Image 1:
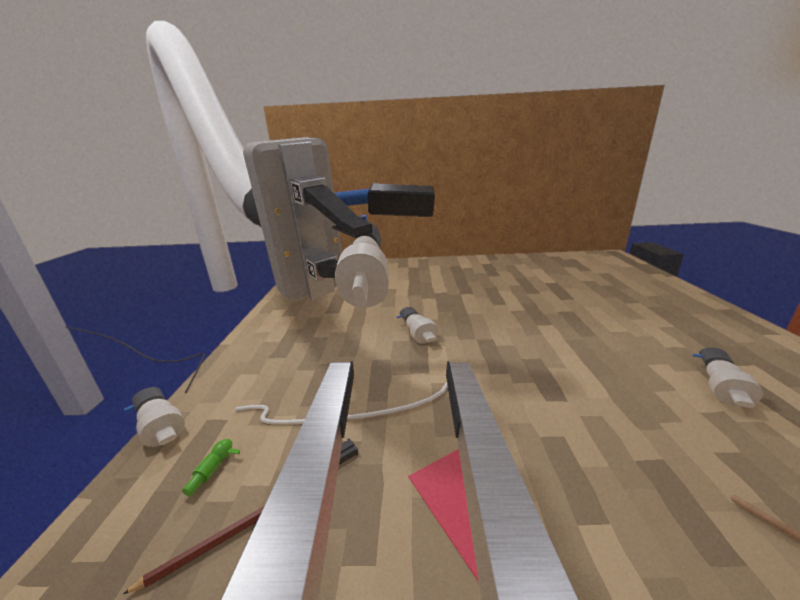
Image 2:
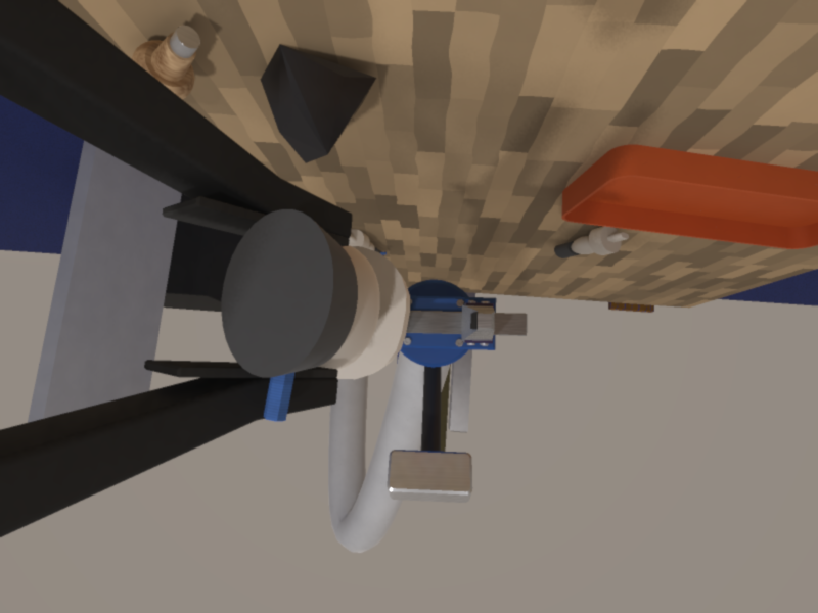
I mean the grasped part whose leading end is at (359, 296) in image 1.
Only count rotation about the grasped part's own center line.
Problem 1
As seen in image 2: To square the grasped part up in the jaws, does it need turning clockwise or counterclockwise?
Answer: counterclockwise
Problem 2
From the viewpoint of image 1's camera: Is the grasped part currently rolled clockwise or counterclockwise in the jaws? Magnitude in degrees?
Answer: 6° counterclockwise
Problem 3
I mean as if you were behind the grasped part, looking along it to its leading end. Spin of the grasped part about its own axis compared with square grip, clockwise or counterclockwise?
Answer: clockwise
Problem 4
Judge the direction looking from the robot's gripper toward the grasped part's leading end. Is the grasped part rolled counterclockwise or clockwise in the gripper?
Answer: clockwise
